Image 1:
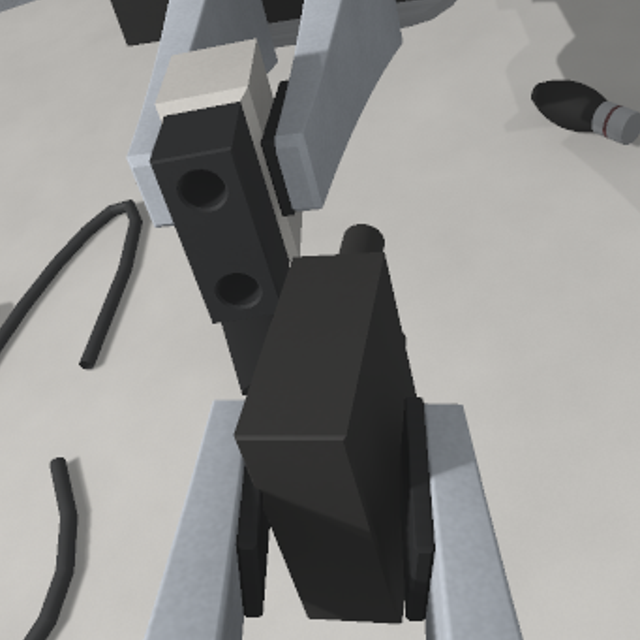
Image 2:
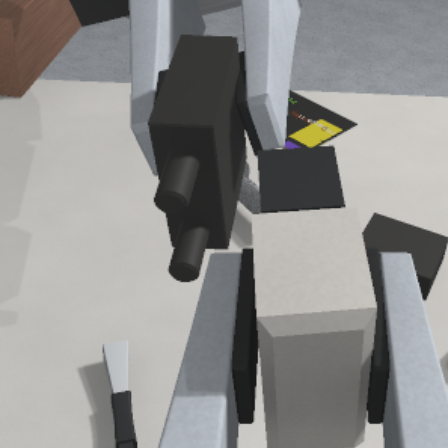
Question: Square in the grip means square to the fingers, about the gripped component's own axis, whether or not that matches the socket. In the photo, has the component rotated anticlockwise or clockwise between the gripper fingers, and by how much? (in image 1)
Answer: It has rotated 12.6° anticlockwise between the fingers.
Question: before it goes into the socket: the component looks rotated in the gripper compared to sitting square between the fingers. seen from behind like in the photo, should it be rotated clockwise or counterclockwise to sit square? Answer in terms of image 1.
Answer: clockwise
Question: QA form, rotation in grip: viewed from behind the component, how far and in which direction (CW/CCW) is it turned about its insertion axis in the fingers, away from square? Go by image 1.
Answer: 12.6° CCW
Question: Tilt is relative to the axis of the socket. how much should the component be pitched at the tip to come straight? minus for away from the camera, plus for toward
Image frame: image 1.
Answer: -2.5°
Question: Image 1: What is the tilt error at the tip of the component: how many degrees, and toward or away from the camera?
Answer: 2.5° toward the camera
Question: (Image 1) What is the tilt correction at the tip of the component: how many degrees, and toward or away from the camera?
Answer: 2.5° away from the camera
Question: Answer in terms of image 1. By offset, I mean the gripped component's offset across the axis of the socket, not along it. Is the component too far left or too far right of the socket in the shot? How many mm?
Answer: Right, 25.9 mm
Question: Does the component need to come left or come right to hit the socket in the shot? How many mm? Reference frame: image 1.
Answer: Left, 25.9 mm
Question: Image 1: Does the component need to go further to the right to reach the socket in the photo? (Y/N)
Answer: N
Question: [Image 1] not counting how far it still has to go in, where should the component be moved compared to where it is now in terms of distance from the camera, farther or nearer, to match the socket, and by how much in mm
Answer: nearer, 3.5 mm
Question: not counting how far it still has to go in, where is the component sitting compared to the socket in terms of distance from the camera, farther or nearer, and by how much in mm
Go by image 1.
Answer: farther, 3.5 mm
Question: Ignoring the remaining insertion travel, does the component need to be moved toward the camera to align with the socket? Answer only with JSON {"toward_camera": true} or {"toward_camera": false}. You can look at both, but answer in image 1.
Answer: {"toward_camera": true}
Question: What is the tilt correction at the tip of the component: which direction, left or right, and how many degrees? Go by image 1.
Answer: Left, 9.4°
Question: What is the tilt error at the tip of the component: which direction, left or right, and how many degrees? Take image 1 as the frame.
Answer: Right, 9.4°
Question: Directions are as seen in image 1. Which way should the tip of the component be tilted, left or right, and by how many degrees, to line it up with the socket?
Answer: Left, 9.4 degrees
